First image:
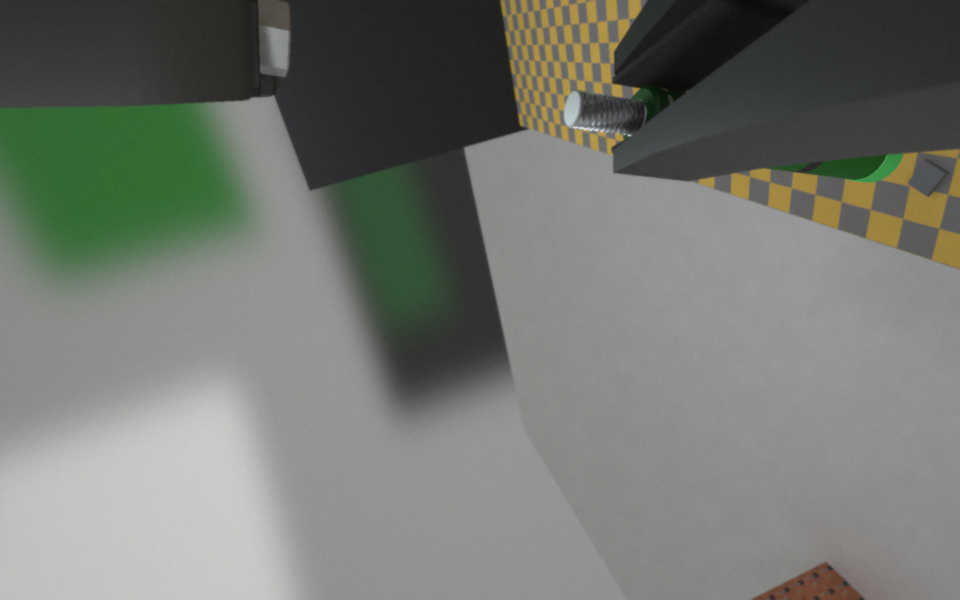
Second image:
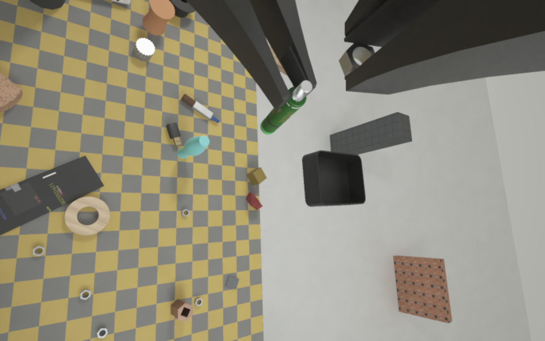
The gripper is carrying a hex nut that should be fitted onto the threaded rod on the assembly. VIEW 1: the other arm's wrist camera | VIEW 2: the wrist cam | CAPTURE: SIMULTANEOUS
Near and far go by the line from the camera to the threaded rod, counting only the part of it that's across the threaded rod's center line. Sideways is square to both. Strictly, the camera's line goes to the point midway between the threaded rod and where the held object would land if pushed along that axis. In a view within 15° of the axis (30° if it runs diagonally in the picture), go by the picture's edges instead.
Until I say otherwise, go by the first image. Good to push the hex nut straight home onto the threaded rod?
Not yet. Tilt the hex nut's tail end 8° farther from the camera, pivoting on its leading end. Move the hex nut 3 mm down in the image and 13 mm closer to the camera. Then push it straight on.
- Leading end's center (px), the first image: [287, 41]
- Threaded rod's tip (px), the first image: [571, 108]
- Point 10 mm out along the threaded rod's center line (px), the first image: [514, 99]
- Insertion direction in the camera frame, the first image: [0.95, 0.02, 0.30]
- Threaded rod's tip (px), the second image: [306, 86]
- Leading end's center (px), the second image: [354, 67]
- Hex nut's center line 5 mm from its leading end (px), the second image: [362, 57]
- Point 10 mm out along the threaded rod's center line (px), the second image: [315, 76]
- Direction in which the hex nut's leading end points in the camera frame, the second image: [-0.25, 0.26, 0.93]
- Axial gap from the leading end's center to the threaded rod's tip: 45 mm
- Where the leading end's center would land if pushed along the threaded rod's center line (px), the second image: [301, 112]
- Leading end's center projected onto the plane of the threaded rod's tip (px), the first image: [545, 84]
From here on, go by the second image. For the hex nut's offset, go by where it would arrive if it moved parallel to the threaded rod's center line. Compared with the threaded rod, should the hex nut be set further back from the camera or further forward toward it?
Further back
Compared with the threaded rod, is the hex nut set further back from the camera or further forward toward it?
Further forward
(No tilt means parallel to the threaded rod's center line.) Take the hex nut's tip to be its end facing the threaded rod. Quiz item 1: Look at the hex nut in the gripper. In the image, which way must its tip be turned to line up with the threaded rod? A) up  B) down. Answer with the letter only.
A
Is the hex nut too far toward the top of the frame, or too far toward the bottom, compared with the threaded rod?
Too far toward the bottom
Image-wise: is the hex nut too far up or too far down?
Too far down
